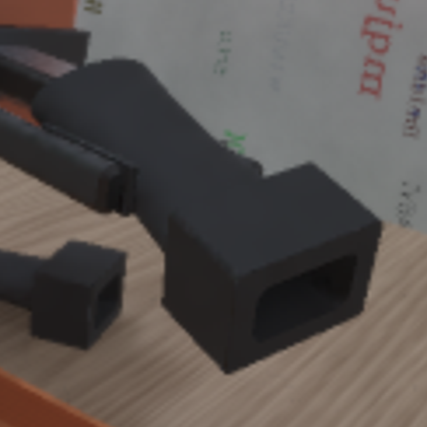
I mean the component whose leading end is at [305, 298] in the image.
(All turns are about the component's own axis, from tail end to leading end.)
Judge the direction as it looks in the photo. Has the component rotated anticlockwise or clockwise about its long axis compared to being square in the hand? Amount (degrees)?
Anticlockwise, 17°

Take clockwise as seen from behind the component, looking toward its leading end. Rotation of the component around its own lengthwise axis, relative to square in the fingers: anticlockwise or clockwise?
Clockwise

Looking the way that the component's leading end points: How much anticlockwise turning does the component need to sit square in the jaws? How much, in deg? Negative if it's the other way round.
17
